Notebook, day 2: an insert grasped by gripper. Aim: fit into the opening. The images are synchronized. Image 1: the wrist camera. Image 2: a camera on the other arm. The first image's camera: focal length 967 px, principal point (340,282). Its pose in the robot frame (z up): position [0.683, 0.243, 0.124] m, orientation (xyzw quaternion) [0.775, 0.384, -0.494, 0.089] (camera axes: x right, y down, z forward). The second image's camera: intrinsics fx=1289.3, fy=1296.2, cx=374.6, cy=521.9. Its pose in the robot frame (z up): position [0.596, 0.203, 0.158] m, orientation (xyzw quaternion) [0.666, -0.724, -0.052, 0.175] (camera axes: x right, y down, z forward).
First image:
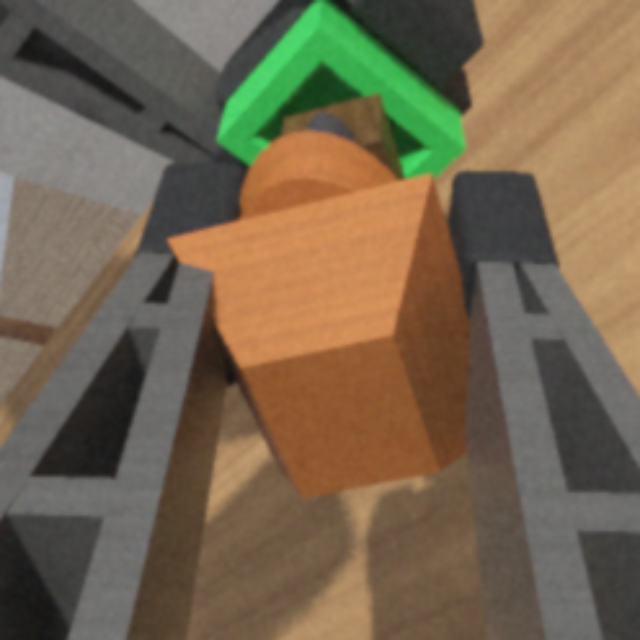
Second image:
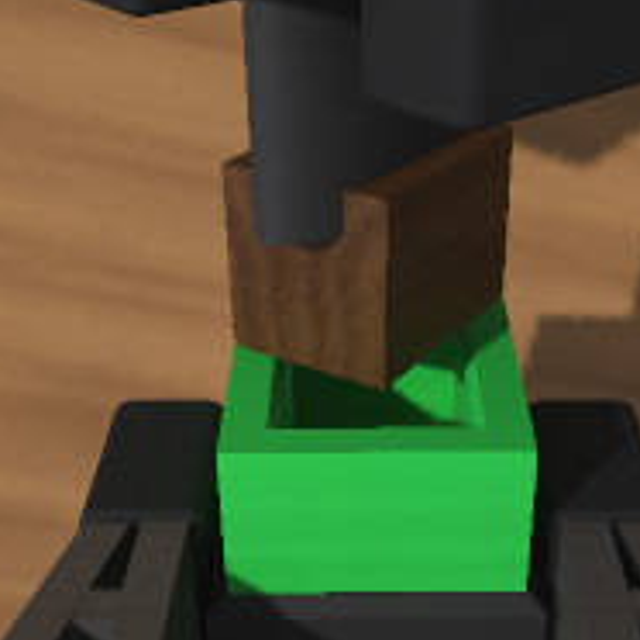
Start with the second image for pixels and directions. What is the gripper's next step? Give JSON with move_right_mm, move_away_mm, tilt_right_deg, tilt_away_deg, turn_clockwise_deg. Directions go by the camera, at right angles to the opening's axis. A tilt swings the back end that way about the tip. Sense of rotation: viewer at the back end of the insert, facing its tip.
{"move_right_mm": 0.1, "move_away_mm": -1.8, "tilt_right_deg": 0, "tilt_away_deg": 0, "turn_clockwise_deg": -32}
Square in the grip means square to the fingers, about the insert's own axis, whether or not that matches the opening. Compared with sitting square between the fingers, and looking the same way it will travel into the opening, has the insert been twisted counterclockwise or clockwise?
counterclockwise
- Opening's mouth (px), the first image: (341,145)
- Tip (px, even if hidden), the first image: (351,160)
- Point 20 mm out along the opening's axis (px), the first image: (338,223)
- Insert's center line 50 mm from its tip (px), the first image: (344,414)
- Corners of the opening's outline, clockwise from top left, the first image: (322,68), (424,151), (358,215), (257,138)
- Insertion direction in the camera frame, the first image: [0.02, -0.59, 0.81]
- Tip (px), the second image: (373,323)
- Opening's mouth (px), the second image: (374,360)
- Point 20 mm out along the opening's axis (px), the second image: (374,97)
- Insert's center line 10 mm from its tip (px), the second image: (373,198)
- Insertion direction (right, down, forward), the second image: [0.00, 0.82, 0.57]
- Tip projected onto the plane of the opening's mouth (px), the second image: (373,350)
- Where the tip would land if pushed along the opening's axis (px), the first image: (351,152)
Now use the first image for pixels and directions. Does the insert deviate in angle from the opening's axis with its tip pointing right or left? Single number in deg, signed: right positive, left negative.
0
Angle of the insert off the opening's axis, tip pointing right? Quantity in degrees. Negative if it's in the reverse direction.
0
